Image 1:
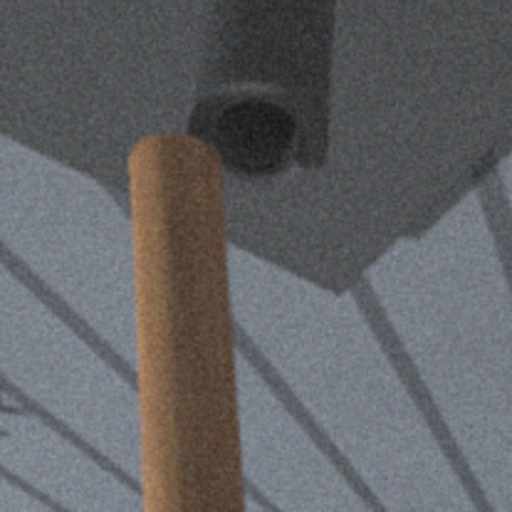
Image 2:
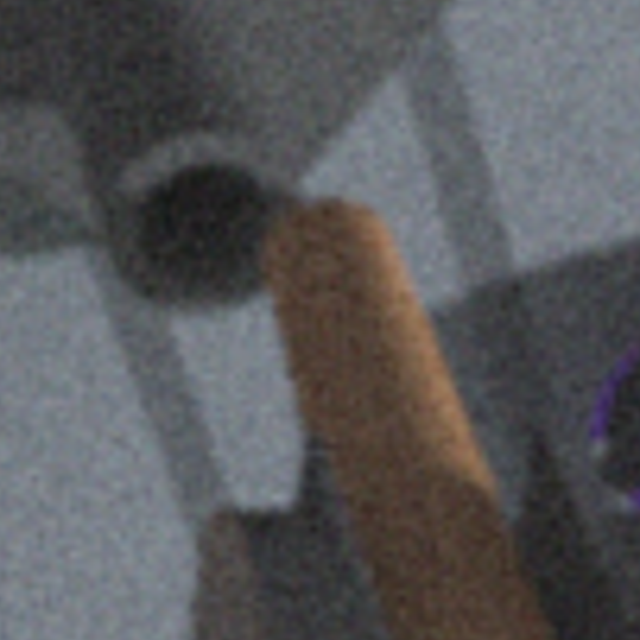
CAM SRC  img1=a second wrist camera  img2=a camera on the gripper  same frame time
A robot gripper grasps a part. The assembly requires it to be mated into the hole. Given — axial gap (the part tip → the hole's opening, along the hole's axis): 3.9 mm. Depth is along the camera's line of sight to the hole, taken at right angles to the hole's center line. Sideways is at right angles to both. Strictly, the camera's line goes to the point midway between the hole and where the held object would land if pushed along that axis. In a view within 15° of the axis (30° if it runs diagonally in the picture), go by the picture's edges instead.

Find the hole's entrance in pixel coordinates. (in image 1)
(258, 144)

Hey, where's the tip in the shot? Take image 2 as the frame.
(328, 258)

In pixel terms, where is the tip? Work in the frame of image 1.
(176, 165)

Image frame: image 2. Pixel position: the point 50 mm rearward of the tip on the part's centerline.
(432, 589)

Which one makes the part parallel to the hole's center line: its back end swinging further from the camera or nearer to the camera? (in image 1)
nearer

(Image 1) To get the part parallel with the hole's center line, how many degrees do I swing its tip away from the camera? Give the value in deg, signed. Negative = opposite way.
5.1

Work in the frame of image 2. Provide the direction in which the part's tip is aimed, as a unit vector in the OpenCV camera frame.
[0.12, -0.32, 0.94]

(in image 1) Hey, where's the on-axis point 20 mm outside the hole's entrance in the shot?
(245, 299)

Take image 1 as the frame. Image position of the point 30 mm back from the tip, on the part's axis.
(191, 434)

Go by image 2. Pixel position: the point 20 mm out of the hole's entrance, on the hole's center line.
(256, 360)

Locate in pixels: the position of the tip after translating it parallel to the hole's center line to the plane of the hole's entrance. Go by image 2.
(316, 233)

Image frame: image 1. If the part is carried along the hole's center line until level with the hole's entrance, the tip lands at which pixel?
(179, 137)

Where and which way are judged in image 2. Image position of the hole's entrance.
(205, 226)

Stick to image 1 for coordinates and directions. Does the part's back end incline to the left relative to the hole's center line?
no

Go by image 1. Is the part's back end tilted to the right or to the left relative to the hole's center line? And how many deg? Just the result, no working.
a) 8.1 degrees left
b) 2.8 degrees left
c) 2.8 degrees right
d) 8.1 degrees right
d

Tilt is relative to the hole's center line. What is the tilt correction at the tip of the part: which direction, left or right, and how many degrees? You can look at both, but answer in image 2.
Left, 3.2°
